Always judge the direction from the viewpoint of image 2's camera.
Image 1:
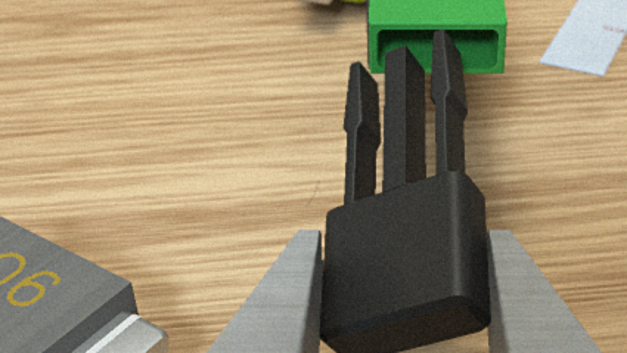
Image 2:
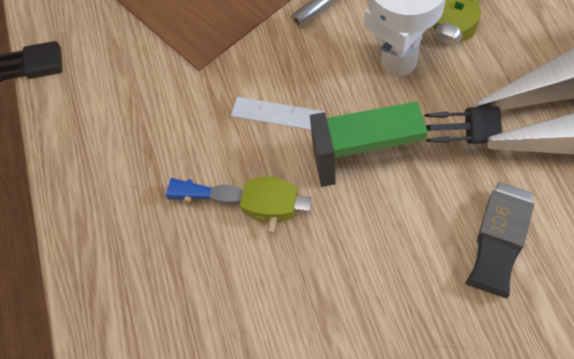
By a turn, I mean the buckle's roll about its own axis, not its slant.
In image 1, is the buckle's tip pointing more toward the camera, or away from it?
Away

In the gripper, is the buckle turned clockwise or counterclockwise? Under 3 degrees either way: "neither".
Clockwise
